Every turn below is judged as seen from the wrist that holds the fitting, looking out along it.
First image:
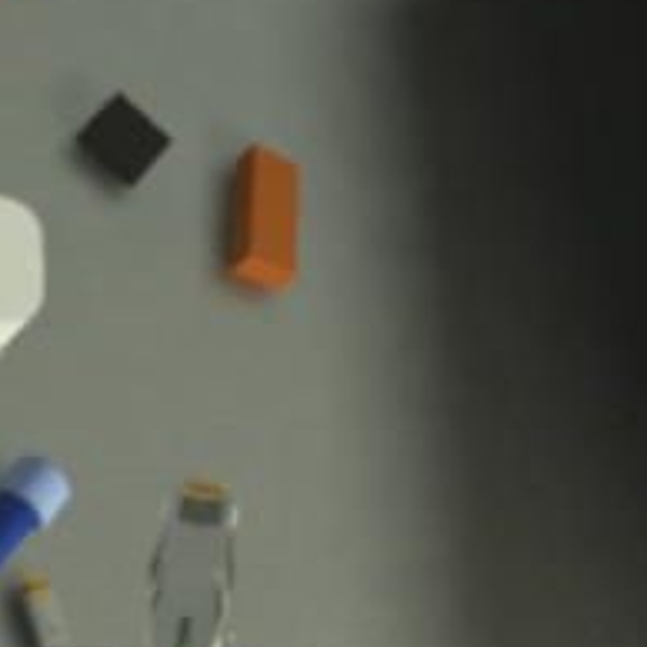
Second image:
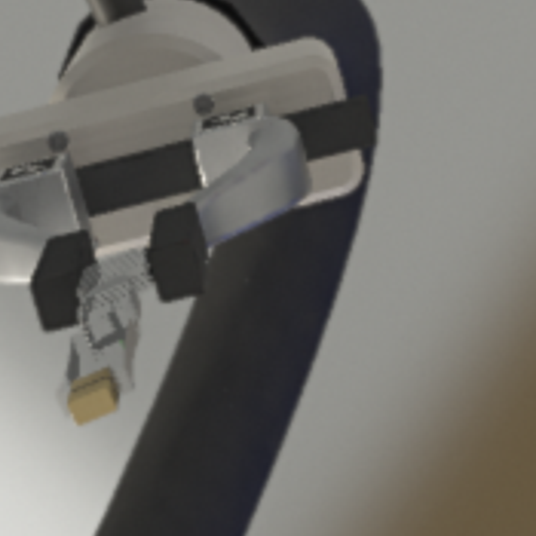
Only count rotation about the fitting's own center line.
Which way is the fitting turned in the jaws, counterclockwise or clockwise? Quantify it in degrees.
clockwise, 9°

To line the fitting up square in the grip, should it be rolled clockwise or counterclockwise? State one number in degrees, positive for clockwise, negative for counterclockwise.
-9

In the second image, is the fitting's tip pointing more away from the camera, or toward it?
toward
